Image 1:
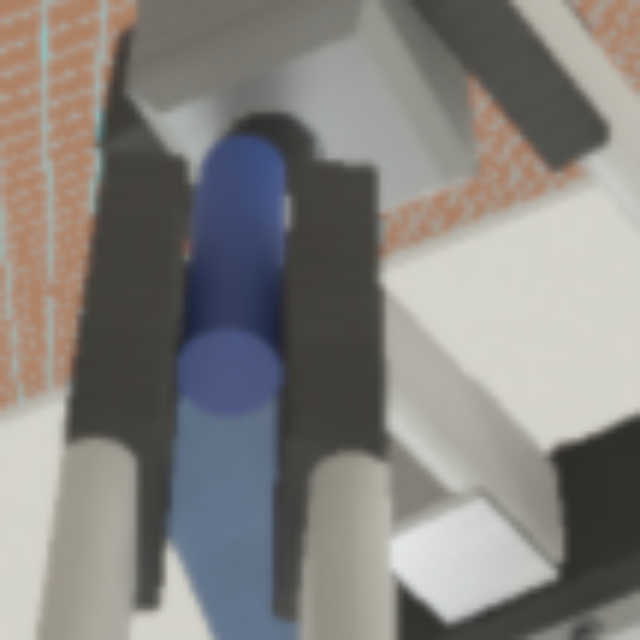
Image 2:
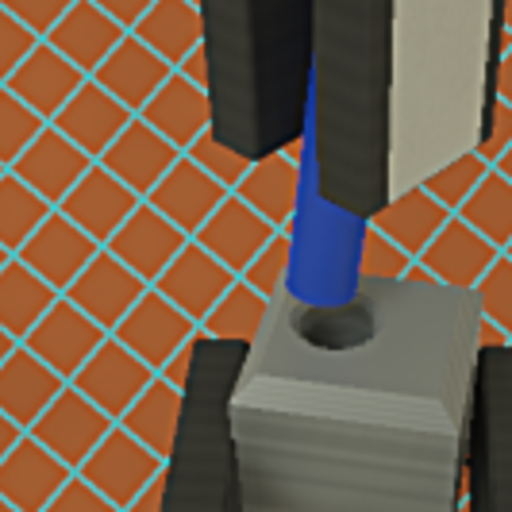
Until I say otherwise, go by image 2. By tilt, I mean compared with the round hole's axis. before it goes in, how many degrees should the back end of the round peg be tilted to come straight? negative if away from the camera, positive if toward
+9°

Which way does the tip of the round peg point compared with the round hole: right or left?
Left

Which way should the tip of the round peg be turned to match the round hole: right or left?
Right

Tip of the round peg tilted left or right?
Left

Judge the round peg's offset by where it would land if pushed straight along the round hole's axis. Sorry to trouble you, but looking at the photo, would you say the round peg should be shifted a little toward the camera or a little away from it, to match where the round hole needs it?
toward

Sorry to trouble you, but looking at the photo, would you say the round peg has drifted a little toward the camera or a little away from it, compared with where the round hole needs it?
away

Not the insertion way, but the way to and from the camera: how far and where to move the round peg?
1.6 mm closer to the camera

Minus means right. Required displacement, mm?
-1.7 mm

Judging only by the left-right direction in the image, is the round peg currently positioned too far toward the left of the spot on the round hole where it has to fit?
Yes

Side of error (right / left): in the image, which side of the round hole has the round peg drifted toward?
Left
